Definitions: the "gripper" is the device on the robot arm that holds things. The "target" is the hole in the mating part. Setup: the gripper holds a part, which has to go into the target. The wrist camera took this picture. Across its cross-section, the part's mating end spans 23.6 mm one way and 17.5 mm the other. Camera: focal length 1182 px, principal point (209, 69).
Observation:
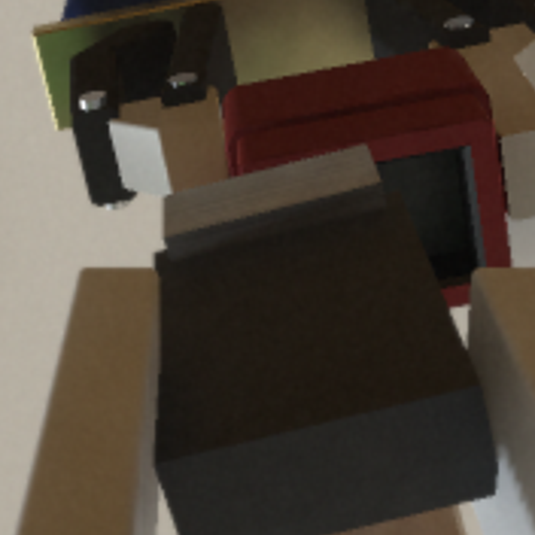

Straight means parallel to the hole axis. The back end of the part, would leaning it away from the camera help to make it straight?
No
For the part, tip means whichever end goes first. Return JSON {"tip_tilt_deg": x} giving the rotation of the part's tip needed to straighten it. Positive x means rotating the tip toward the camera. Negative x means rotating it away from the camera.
{"tip_tilt_deg": -2.5}
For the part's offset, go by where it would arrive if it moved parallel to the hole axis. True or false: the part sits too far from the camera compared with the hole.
False
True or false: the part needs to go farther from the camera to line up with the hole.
True
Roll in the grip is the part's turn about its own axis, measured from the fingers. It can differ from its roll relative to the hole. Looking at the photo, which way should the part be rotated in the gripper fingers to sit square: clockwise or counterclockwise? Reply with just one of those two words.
clockwise
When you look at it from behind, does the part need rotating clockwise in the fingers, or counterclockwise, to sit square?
clockwise
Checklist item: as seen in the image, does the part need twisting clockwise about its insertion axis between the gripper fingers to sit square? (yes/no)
Yes
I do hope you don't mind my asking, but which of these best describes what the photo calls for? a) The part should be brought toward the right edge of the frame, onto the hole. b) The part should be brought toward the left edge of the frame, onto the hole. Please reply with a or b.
a
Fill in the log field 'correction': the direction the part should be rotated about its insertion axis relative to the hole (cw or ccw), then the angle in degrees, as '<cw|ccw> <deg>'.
cw 3.8
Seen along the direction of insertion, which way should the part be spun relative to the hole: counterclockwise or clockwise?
It should be spun clockwise.
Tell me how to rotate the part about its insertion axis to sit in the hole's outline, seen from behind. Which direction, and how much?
Clockwise, 3.8 degrees
